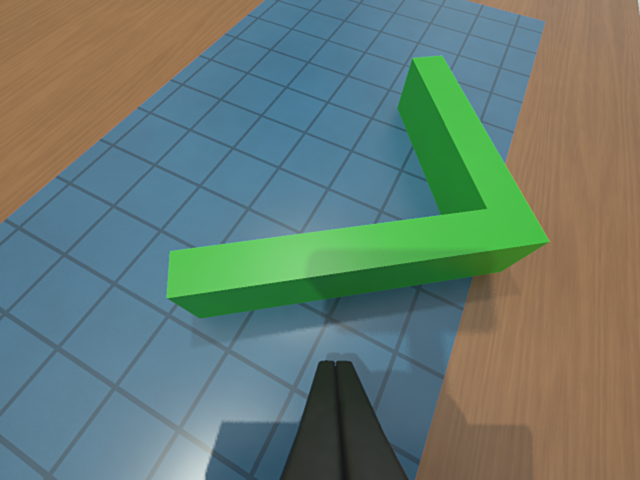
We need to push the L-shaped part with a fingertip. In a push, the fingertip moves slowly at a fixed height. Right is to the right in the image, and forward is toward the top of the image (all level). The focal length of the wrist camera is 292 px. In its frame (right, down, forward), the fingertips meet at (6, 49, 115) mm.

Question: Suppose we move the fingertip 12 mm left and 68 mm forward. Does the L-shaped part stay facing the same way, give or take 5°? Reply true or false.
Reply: false
